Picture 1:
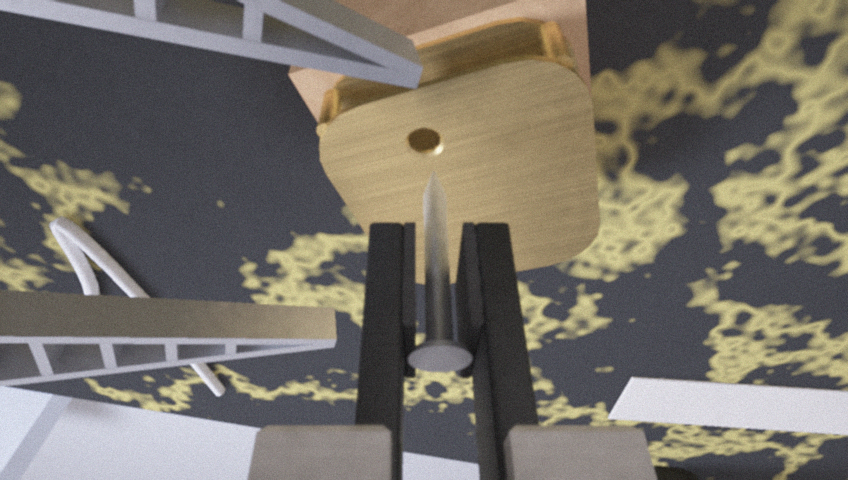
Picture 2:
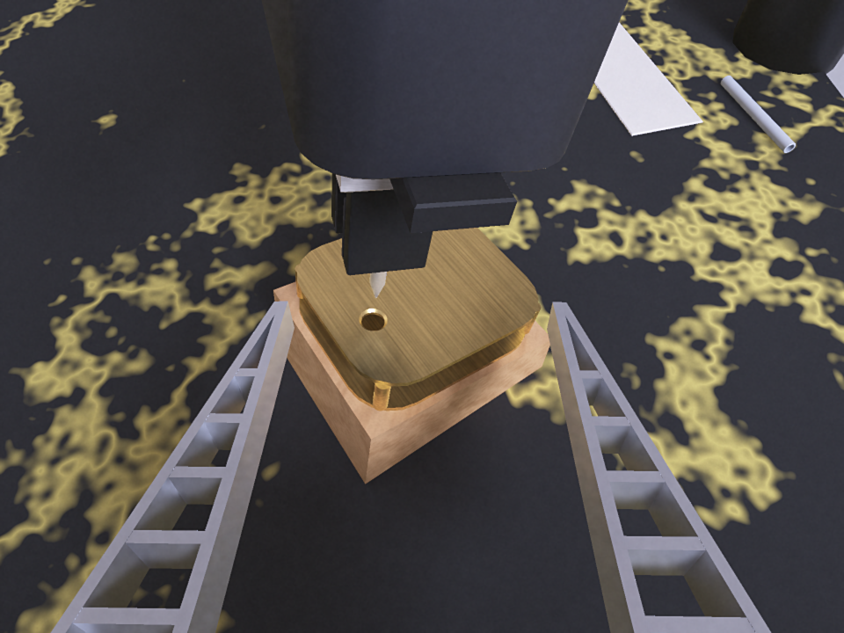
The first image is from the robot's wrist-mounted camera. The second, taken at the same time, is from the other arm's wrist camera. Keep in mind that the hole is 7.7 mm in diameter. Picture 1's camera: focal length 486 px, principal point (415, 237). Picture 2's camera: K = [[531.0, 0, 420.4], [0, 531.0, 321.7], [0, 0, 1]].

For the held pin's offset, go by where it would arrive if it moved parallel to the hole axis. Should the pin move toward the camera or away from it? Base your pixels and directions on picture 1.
toward
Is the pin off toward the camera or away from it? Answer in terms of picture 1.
away
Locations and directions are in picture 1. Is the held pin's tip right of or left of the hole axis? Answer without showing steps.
right
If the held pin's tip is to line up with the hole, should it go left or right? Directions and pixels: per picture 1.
left
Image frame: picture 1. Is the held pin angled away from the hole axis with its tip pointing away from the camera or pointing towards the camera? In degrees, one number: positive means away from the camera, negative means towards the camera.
0
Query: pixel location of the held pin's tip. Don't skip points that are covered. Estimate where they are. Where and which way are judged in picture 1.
(433, 172)
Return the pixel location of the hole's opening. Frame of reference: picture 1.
(424, 143)
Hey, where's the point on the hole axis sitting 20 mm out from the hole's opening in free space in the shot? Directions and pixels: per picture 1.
(425, 206)
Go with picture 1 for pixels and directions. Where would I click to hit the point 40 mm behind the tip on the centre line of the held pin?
(439, 333)
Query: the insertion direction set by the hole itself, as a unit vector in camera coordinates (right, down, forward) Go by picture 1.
[0.00, -0.78, 0.62]
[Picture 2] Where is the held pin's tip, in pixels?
(375, 297)
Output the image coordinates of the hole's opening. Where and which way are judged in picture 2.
(373, 319)
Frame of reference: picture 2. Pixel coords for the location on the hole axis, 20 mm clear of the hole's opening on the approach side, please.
(377, 278)
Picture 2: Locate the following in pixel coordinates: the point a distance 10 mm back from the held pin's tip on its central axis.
(378, 275)
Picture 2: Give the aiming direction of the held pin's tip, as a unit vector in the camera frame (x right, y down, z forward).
[-0.13, 0.61, 0.78]
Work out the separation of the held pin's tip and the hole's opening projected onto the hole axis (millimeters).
9.0 mm
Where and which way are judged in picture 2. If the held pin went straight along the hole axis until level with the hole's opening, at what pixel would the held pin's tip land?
(374, 314)
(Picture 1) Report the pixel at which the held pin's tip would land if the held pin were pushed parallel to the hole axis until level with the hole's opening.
(433, 145)
